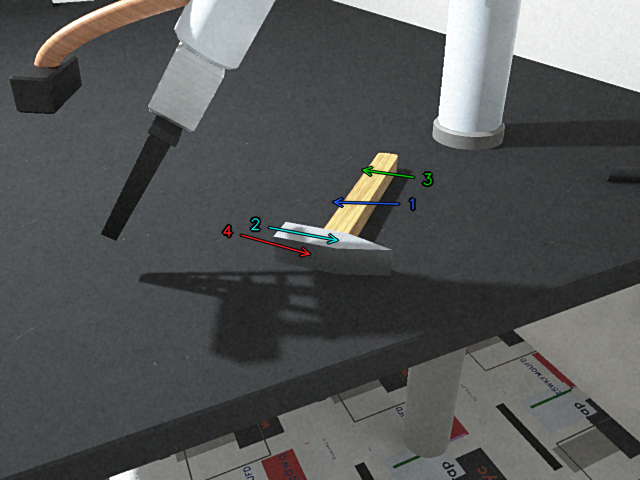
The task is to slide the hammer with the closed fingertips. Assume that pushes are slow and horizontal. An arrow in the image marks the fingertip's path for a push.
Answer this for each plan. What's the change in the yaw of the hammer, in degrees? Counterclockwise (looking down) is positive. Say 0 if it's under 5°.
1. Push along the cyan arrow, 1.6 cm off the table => 0
